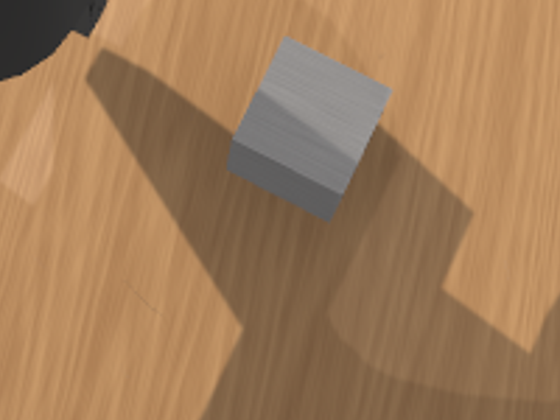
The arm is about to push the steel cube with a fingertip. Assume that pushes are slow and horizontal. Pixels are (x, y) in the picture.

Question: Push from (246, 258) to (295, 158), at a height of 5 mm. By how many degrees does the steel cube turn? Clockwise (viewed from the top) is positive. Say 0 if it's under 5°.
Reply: 0
